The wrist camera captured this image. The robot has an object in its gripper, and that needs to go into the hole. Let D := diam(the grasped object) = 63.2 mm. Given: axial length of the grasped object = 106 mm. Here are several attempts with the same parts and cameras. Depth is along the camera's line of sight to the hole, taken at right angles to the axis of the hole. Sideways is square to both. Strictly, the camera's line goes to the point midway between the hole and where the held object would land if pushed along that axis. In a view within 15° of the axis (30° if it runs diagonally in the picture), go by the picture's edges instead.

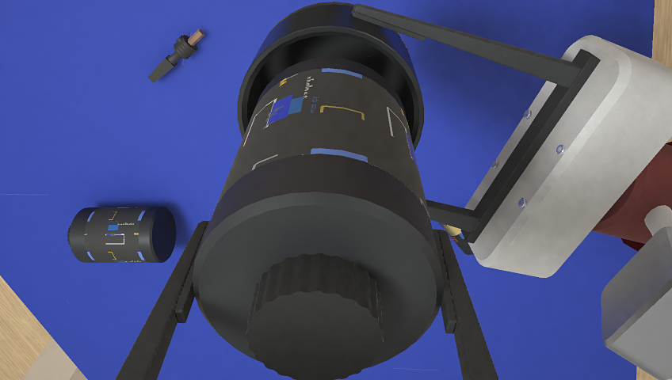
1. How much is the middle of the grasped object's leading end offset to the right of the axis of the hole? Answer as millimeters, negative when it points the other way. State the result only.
0.2
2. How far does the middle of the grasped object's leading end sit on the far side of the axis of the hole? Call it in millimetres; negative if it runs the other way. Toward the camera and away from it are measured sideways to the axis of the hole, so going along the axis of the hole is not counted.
0.2

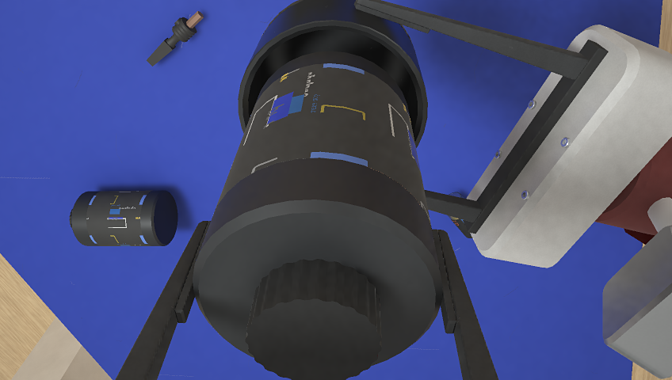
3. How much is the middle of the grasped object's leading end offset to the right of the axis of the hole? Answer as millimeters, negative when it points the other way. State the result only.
0.0
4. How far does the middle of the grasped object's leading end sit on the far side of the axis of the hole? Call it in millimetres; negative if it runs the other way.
0.0

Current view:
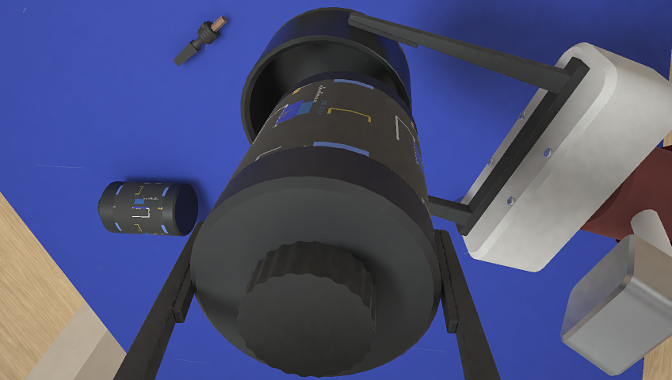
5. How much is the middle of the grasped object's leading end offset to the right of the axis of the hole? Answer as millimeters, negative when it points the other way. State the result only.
9.5
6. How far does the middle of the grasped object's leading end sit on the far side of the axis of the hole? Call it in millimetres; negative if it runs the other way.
-4.1

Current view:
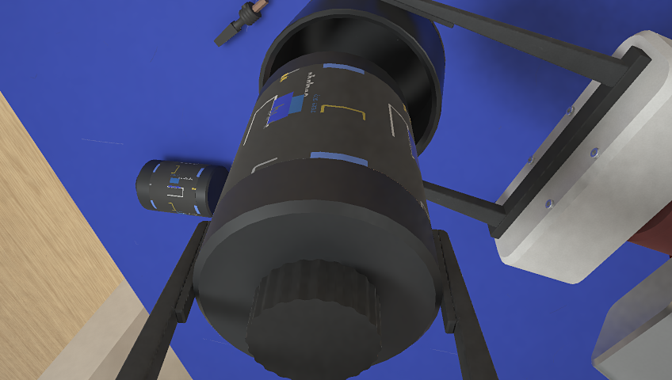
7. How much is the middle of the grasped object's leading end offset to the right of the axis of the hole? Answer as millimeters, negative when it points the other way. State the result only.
-2.2
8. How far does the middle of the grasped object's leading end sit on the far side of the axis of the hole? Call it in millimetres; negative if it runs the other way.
3.3
